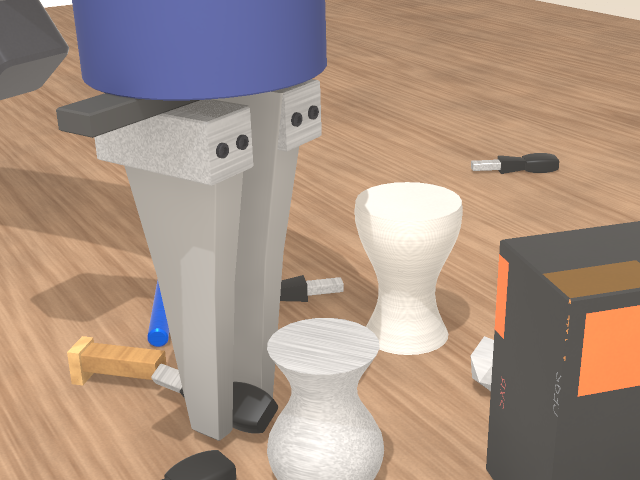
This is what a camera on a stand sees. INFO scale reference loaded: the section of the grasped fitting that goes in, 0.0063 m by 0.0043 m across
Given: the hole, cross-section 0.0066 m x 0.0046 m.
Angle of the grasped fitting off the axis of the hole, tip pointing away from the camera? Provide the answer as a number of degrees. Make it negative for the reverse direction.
18
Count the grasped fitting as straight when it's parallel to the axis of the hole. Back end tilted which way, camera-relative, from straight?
Toward the camera.
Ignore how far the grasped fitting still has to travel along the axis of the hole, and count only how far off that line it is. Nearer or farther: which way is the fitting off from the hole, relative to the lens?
Nearer
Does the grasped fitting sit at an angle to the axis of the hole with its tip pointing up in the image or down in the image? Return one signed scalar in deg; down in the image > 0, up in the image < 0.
-11
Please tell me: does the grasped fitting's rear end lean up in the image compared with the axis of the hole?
No
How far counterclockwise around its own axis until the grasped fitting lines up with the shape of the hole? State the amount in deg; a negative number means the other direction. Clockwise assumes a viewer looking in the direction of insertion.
-29
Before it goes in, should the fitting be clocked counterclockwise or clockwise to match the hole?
clockwise
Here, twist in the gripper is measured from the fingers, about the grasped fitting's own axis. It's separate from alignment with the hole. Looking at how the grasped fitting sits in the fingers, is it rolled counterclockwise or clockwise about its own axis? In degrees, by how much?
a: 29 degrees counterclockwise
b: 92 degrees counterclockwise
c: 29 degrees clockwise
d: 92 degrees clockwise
a
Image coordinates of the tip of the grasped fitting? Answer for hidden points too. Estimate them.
[158, 373]
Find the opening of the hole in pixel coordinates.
[160, 365]
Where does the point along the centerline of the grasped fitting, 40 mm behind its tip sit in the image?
[249, 408]
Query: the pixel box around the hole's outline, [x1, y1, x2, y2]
[156, 355, 165, 376]
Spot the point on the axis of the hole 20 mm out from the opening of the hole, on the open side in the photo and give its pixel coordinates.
[215, 371]
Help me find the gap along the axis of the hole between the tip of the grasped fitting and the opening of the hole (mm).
1.4 mm
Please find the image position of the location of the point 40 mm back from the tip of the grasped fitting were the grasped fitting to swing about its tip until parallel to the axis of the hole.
[270, 386]
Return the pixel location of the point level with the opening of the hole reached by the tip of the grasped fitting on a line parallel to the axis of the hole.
[154, 373]
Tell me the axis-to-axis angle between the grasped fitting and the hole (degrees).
21 degrees
